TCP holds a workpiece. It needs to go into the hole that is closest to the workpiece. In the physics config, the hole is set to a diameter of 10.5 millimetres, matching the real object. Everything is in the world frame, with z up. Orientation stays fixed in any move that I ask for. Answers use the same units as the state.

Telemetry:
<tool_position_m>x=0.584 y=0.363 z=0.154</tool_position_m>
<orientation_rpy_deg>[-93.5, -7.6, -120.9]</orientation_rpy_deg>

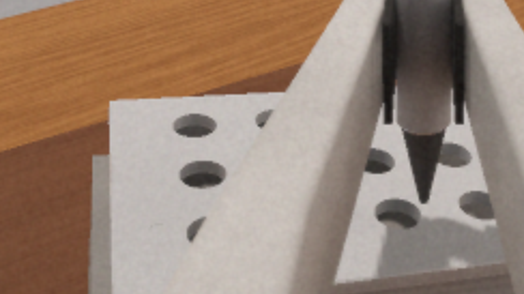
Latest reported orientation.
[-93.5, -7.6, -120.9]
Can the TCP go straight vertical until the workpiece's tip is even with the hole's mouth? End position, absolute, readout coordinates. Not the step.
x=0.584 y=0.363 z=0.148
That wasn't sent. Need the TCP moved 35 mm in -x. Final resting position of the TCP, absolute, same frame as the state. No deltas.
x=0.549 y=0.363 z=0.154
